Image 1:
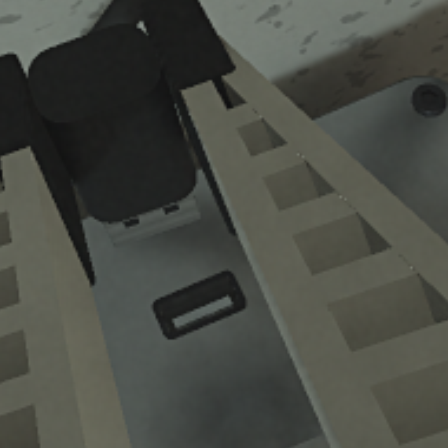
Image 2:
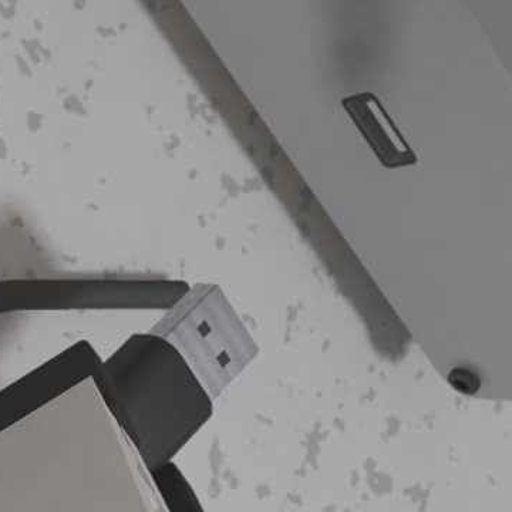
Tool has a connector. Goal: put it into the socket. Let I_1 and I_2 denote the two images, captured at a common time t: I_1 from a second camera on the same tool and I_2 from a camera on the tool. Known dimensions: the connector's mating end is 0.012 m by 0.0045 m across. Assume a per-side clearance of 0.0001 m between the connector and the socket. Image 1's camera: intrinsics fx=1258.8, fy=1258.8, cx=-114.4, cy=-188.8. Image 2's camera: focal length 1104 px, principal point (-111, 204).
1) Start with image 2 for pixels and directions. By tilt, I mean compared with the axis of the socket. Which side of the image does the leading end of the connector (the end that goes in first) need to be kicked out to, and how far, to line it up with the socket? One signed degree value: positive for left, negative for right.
3°
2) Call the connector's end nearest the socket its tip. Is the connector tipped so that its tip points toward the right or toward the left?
Its tip points toward the right.
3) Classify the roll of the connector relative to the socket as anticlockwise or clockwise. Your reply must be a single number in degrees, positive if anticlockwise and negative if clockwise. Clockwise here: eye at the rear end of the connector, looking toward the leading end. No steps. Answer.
-4
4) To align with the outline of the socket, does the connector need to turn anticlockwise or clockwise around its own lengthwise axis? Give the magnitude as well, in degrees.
Anticlockwise, 4°
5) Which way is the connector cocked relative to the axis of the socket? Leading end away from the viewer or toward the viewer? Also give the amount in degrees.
Toward, 3°
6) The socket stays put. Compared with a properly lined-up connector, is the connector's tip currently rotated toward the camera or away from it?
The tip is rotated 3° toward the camera.
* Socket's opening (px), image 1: (199, 304)
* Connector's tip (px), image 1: (152, 218)
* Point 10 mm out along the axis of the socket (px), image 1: (190, 286)
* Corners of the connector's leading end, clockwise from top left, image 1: (104, 217), (190, 187), (203, 218), (115, 249)
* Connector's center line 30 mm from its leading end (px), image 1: (108, 110)
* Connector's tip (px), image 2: (228, 316)
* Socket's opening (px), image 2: (379, 130)
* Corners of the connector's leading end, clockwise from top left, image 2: (196, 281), (218, 283), (261, 350), (238, 347)
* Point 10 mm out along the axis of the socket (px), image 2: (345, 169)
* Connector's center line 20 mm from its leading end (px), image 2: (135, 412)
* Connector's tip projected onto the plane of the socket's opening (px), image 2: (384, 132)
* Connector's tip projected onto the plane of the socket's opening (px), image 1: (197, 310)
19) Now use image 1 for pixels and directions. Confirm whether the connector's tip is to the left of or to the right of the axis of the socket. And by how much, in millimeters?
Left, 1 mm
